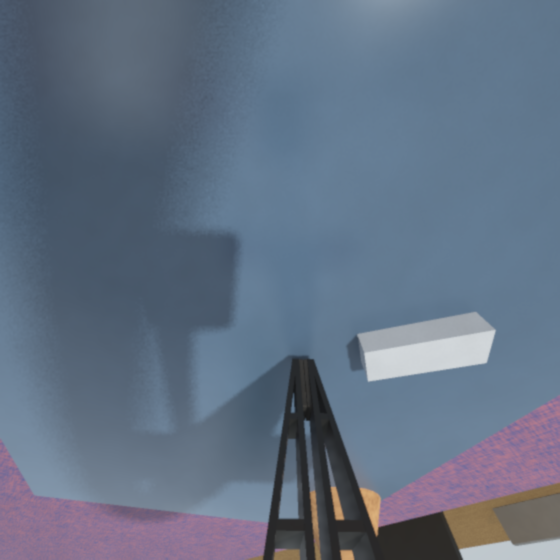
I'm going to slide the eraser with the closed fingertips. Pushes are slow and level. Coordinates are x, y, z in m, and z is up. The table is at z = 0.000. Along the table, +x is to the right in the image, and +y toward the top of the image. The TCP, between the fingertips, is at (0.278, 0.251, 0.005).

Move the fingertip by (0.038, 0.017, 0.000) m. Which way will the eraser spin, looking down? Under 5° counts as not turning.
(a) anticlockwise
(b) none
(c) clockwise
c

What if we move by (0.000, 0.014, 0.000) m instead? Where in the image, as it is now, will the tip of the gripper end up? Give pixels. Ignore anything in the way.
(303, 346)

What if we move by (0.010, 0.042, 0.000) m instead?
(331, 300)

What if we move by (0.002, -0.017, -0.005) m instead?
(303, 379)
